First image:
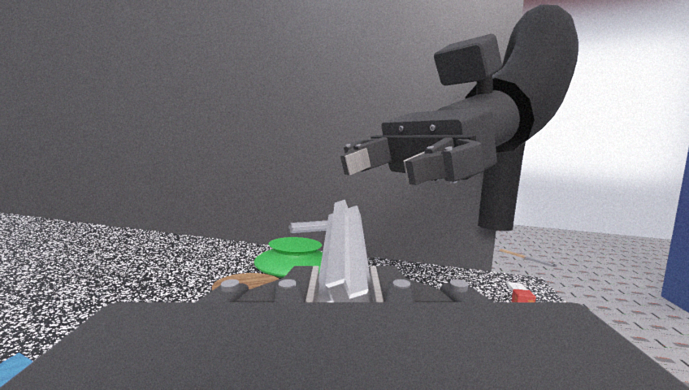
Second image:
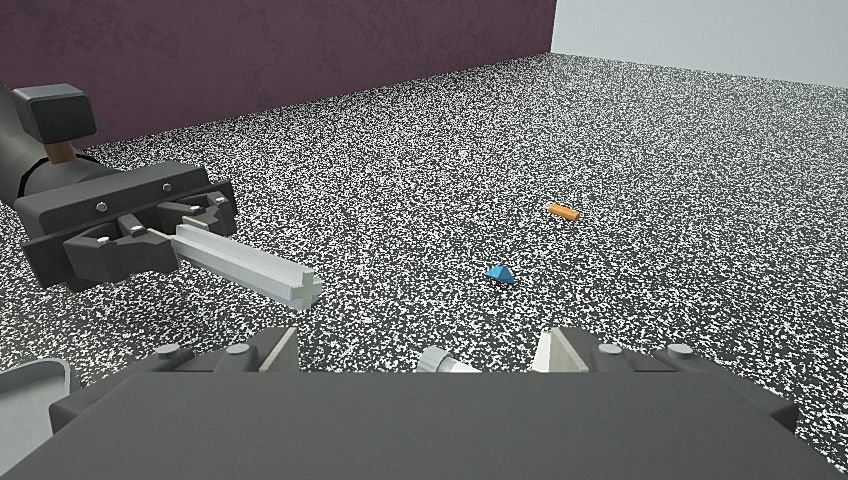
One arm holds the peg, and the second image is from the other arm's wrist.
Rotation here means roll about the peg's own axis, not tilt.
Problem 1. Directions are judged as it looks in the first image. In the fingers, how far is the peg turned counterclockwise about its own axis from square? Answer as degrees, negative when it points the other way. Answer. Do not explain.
19.0
